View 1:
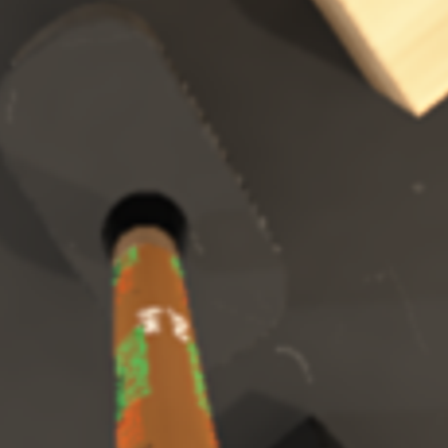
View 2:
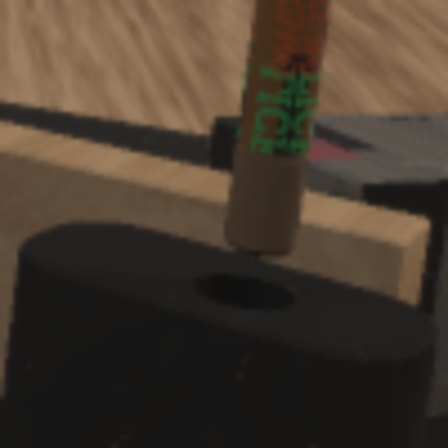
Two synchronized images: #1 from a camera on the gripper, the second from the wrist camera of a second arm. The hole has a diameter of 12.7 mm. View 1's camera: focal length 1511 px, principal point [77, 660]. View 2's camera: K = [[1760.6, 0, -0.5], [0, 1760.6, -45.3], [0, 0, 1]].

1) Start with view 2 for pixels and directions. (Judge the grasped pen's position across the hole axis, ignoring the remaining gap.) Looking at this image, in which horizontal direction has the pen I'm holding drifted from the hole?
To the right.
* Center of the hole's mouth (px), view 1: [145, 235]
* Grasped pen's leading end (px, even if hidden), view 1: [145, 257]
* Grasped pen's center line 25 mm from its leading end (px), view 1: [149, 298]
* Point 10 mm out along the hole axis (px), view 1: [147, 249]
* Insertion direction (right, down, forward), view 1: [0.02, -0.45, 0.89]
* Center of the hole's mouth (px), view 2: [244, 291]
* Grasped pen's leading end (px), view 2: [258, 249]
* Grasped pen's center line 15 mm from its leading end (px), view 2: [275, 128]
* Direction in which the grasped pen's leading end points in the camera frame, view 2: [-0.11, 0.98, 0.14]
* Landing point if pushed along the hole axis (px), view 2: [251, 297]
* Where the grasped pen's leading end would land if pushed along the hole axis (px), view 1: [144, 249]
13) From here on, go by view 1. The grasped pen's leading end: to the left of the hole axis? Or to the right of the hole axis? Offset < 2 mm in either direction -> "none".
none
